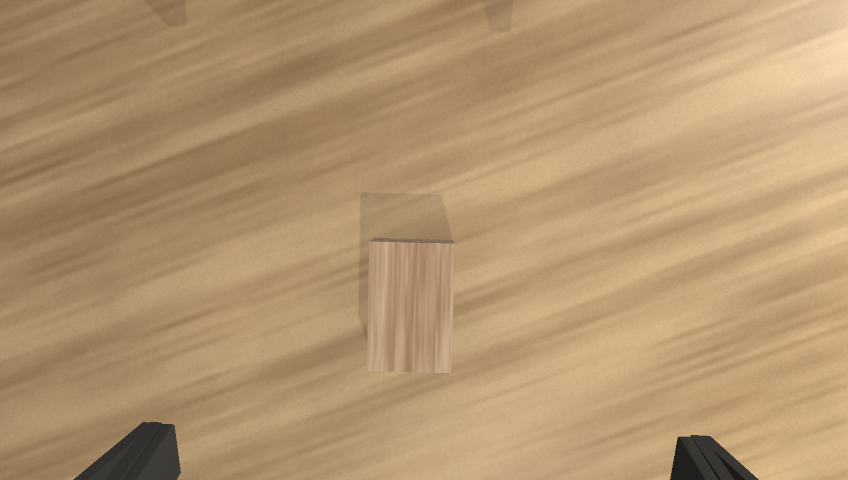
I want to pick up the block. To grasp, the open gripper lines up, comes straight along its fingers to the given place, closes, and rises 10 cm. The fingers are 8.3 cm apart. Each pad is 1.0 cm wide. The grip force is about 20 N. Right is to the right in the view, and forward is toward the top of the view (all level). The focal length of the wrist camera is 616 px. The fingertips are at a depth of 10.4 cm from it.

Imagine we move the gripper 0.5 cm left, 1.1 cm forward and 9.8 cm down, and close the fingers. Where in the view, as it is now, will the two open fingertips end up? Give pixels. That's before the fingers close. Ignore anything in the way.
(284, 292) and (538, 298)

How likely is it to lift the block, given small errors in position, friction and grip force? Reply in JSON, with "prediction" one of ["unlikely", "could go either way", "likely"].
{"prediction": "likely"}

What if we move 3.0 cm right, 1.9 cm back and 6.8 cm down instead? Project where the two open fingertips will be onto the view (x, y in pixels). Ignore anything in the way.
(384, 415) and (681, 422)

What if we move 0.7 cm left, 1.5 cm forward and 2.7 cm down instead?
(195, 327) and (590, 336)

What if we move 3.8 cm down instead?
(245, 381) and (607, 390)
